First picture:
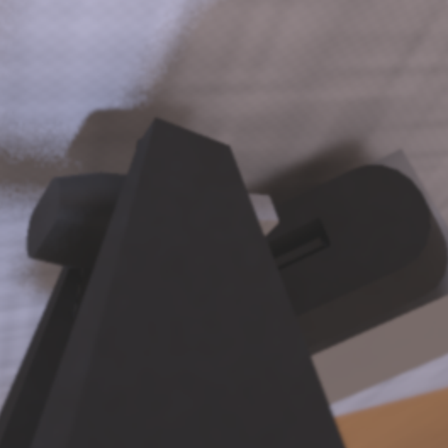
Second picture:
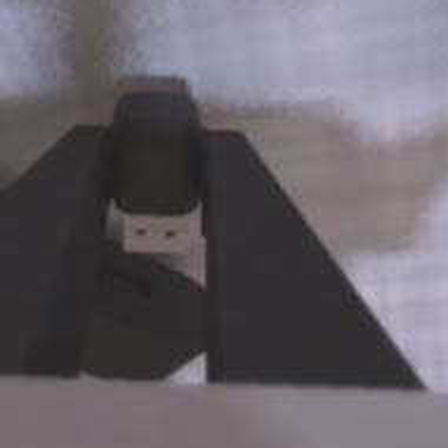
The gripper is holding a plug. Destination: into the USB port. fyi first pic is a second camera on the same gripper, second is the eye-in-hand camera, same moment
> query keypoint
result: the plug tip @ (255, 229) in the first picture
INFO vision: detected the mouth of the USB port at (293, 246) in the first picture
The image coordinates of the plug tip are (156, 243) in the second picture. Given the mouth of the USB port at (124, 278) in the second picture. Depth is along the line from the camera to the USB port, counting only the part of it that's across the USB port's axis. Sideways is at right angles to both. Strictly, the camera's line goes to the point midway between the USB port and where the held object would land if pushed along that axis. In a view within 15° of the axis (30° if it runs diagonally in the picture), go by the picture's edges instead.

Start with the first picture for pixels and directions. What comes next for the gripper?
Swing the plug's tail end 32.9 degrees to the right and 6.9 degrees toward the top of the picture, pivoting on its leading end. Move the plug 1.7 mm to the right and 1.1 mm toward the top of the picture. Then slide it straight in.
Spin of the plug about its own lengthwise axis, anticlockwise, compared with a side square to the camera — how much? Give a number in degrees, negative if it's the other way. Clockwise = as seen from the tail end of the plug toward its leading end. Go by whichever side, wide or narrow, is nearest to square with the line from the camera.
31.5
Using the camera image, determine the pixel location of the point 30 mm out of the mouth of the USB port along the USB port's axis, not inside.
(223, 185)
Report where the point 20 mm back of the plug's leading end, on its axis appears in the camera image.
(142, 223)
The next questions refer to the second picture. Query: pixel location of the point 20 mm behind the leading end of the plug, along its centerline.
(156, 169)
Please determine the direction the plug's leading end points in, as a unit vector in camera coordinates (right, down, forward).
[-0.03, 0.76, 0.65]
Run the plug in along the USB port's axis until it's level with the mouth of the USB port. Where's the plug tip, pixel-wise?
(116, 278)
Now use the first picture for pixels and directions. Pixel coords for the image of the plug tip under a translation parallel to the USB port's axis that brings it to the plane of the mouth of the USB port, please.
(285, 254)
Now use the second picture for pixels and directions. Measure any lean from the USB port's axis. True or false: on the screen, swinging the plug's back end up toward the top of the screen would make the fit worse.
True
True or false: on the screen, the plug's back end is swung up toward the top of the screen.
True
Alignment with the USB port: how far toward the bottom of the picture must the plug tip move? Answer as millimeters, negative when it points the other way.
1.2
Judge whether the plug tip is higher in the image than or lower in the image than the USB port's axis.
higher
